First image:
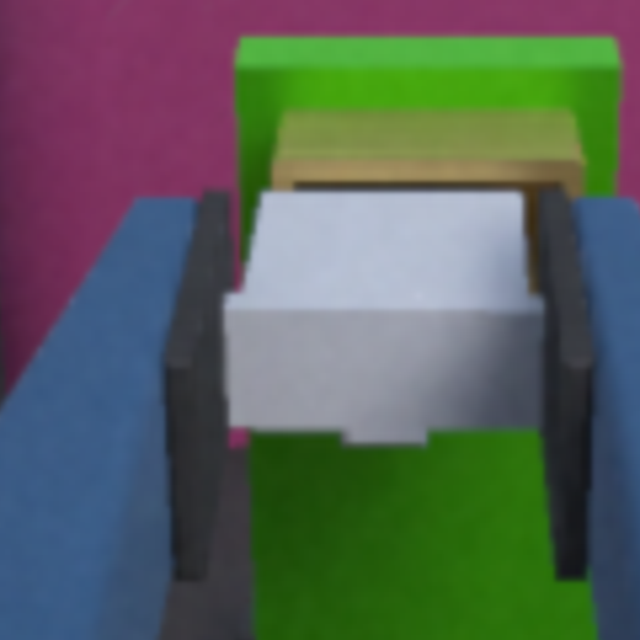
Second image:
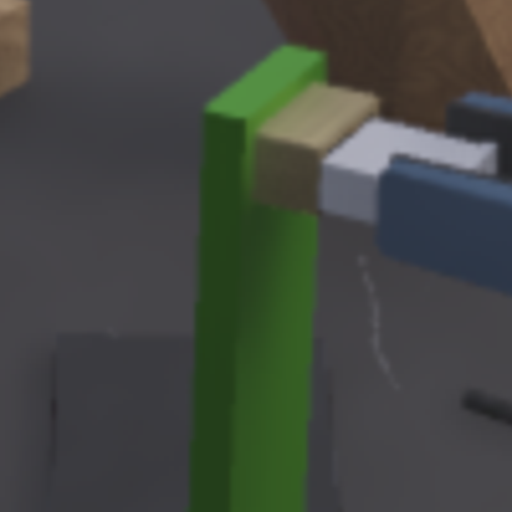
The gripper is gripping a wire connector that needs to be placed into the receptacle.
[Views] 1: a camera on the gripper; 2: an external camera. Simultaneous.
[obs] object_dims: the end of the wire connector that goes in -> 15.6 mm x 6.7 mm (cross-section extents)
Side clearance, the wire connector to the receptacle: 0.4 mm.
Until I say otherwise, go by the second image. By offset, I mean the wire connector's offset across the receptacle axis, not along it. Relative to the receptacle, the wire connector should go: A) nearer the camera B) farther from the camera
B
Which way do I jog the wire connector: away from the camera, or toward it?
away
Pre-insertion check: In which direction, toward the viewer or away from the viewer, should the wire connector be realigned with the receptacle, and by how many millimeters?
Away from the viewer, 2 mm
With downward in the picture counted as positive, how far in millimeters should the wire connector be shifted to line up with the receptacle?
-1 mm
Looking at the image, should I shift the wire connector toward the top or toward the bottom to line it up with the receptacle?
Shift it toward the top of the image.
